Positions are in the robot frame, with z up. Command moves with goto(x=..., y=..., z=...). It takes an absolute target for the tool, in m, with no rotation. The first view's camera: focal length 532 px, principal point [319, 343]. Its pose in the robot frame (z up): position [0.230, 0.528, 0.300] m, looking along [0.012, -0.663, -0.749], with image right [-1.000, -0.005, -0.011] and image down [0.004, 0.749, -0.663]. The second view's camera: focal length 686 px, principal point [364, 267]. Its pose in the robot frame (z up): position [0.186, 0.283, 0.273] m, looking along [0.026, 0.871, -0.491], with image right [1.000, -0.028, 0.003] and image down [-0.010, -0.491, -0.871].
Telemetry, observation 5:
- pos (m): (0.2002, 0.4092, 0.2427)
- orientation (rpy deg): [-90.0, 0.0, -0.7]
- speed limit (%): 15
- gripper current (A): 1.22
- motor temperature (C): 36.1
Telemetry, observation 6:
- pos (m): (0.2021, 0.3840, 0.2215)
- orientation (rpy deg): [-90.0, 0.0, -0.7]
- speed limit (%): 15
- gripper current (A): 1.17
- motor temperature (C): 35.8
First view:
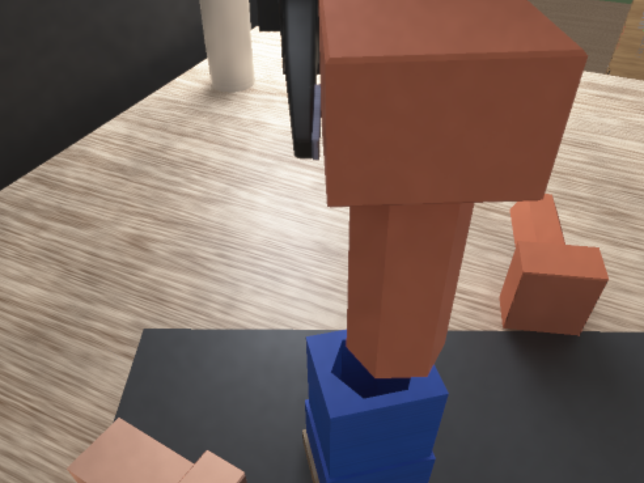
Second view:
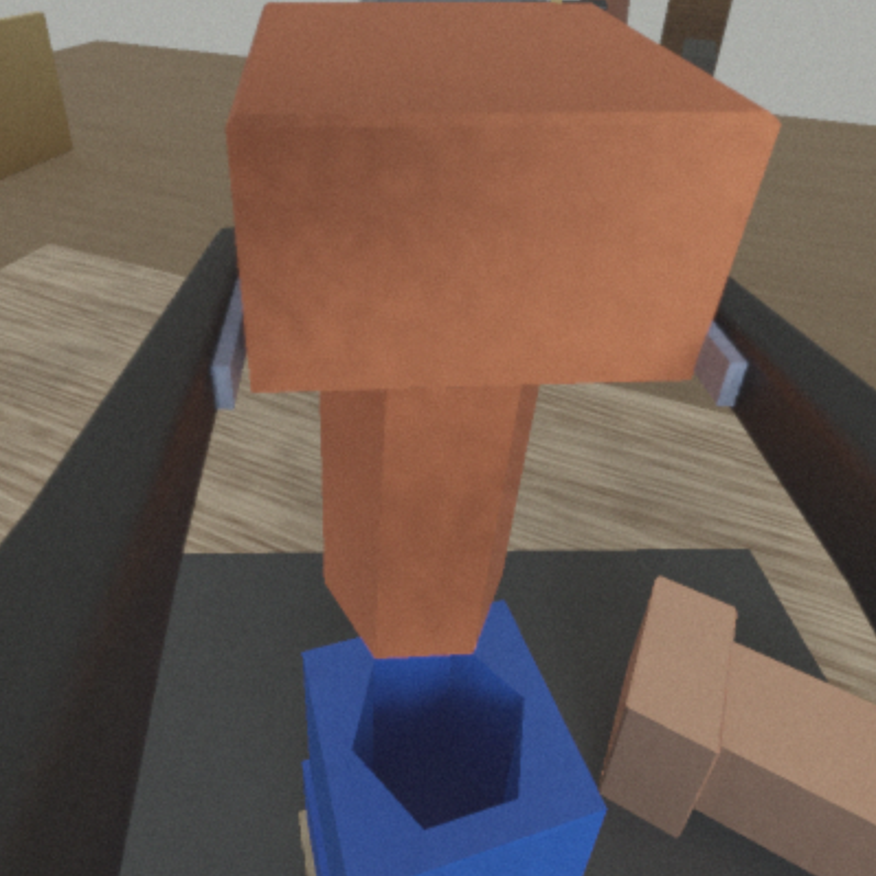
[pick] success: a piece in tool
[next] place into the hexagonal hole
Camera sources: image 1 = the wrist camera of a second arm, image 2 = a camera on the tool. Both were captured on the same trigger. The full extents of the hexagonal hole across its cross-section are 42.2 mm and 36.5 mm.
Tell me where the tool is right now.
(0.2021, 0.3840, 0.2215)
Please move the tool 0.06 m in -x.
goto(x=0.1421, y=0.3840, z=0.2215)
